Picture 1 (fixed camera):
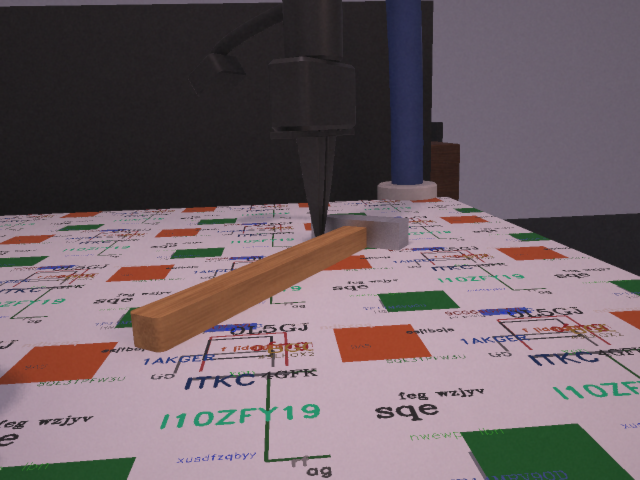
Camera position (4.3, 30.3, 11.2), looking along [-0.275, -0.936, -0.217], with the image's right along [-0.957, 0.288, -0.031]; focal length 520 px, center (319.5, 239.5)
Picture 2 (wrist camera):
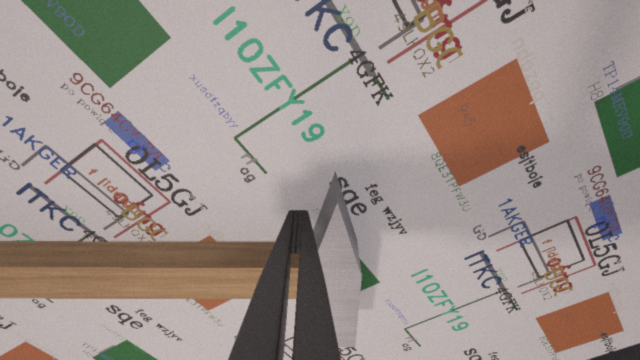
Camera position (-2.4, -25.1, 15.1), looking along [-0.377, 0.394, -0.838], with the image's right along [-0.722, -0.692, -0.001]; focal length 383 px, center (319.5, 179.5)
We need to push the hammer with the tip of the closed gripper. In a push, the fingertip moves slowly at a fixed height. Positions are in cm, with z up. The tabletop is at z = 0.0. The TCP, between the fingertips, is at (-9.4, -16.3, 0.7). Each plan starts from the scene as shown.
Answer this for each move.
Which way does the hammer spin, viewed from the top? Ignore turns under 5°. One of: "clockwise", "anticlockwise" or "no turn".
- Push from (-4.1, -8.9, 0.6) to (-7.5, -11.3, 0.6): no turn
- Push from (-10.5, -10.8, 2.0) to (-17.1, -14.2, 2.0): anticlockwise
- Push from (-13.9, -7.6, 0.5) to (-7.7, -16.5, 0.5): clockwise
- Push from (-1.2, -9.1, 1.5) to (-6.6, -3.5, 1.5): anticlockwise
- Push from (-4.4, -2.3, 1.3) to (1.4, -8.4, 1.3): clockwise
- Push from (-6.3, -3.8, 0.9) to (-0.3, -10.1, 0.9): clockwise
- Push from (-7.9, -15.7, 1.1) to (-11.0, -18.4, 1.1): clockwise
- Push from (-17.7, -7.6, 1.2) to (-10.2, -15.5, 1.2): anticlockwise
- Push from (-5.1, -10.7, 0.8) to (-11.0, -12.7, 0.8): anticlockwise
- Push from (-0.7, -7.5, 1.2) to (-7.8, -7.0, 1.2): anticlockwise
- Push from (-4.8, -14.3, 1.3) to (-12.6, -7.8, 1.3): anticlockwise
